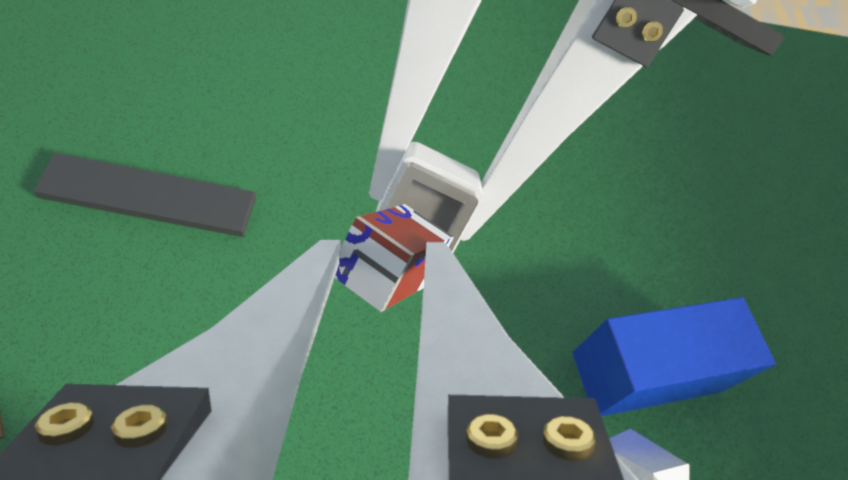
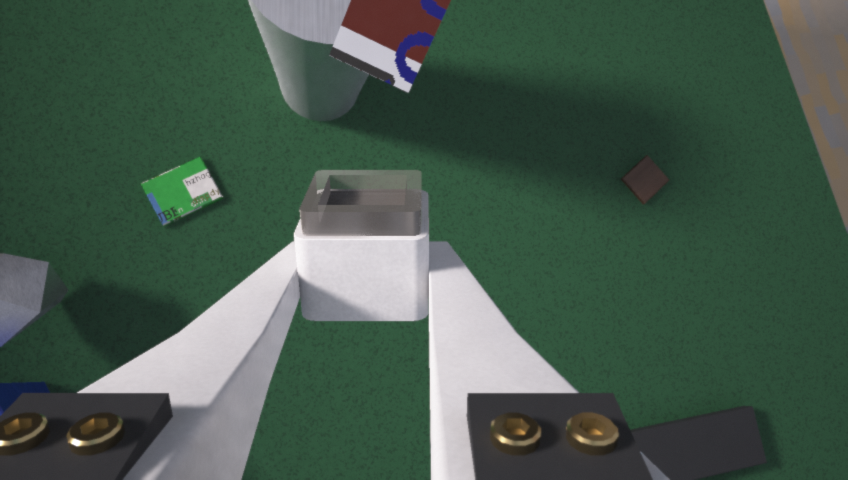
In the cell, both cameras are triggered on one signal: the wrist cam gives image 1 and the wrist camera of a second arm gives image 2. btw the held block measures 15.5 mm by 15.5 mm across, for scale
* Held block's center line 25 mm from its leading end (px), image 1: (368, 264)
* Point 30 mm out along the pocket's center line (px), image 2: (358, 40)
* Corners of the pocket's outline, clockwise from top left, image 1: (413, 179), (465, 204), (439, 251), (388, 228)
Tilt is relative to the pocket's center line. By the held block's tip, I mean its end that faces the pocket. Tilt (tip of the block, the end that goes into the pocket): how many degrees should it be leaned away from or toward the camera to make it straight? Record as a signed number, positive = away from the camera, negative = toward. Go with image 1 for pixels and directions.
-9.6°
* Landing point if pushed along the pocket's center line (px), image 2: (376, 189)
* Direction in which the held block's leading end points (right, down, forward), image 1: [0.41, -0.17, 0.90]
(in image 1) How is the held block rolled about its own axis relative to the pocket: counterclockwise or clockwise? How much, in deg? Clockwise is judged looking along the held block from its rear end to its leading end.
Clockwise, 0.3°
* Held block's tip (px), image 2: (372, 66)
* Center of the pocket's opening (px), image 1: (426, 216)
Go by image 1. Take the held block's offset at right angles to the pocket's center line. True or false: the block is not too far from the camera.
True
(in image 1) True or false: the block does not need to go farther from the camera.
False
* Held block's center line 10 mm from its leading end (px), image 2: (393, 16)
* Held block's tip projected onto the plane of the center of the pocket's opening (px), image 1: (419, 212)
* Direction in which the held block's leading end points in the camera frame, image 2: [-0.43, 0.81, 0.40]
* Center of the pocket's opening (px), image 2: (364, 189)
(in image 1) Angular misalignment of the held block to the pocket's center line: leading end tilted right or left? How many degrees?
Right, 23.5°
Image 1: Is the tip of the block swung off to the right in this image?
Yes.
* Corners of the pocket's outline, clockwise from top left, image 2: (329, 174), (406, 174), (404, 205), (317, 205)
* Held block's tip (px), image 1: (415, 245)
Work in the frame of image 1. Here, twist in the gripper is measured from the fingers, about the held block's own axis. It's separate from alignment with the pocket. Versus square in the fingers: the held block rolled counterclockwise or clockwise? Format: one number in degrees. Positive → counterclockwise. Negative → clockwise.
-27.8
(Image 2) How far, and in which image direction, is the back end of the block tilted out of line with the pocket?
25.1° to the right
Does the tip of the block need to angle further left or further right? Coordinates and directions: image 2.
Further right
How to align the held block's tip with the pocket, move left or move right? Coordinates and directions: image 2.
Left
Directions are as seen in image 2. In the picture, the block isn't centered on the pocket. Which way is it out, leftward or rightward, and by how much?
Rightward, 3 mm
